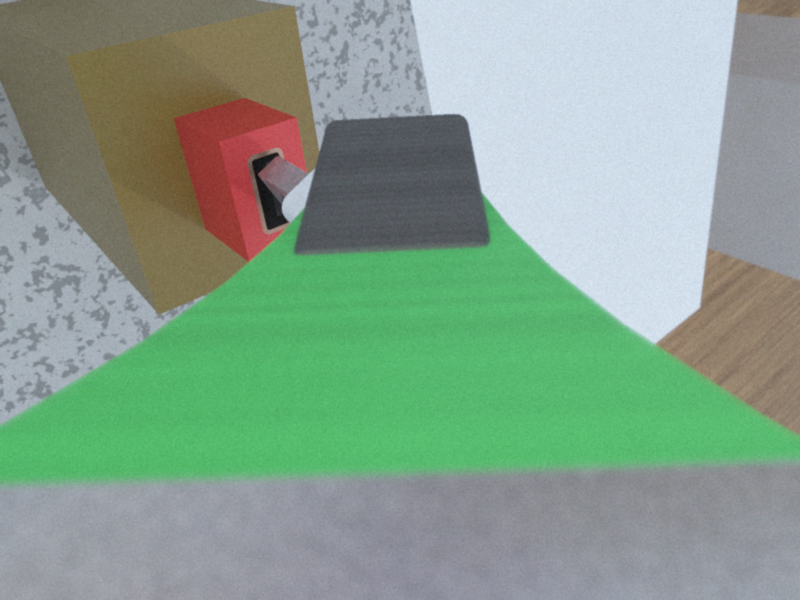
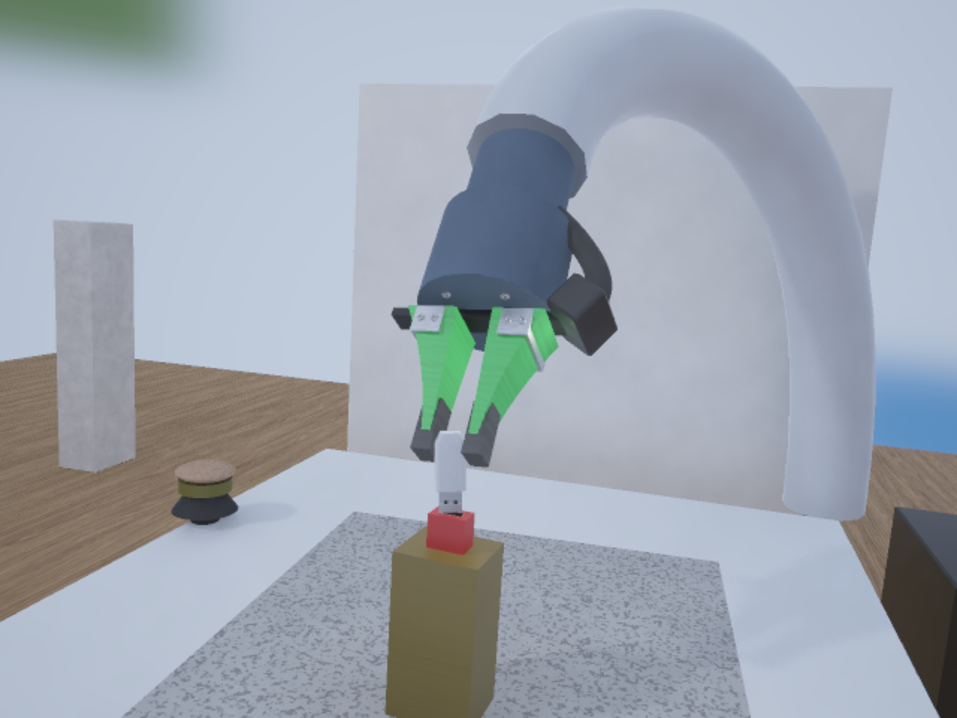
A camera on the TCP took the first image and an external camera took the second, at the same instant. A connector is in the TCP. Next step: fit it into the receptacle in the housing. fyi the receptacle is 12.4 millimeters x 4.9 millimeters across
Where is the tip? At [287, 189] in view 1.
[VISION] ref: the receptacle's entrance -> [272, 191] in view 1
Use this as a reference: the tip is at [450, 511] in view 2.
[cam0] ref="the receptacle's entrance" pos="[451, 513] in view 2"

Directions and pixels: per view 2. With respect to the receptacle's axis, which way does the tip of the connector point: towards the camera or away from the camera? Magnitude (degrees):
1 deg towards

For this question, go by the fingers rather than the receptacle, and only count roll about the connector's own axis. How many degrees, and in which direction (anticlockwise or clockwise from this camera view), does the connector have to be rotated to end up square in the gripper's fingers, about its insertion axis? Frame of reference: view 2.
26°, clockwise

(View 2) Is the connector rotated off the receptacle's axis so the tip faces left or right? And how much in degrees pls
3 deg right

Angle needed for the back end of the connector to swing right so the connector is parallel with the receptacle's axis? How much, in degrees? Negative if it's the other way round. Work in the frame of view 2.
3

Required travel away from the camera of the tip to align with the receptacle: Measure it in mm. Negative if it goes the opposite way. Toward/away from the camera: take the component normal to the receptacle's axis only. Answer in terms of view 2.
1.8

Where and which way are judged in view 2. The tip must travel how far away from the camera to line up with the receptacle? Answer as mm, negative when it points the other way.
1.8

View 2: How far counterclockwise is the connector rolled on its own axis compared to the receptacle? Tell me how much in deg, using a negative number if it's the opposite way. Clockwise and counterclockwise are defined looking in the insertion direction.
26

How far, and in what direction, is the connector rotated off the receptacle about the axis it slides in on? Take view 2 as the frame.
26 degrees counterclockwise

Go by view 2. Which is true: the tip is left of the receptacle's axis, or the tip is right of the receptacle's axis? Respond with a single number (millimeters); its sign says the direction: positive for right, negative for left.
-0.6
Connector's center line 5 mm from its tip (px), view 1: [302, 200]
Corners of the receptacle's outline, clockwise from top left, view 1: [250, 160], [278, 151], [292, 220], [267, 231]
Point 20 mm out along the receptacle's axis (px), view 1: [339, 229]
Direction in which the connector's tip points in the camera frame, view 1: [-0.61, -0.43, 0.66]
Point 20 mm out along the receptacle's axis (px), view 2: [453, 476]
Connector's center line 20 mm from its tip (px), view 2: [450, 474]
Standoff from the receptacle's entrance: 1.6 mm
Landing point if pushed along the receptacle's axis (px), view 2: [450, 514]
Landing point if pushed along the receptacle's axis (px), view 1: [282, 187]
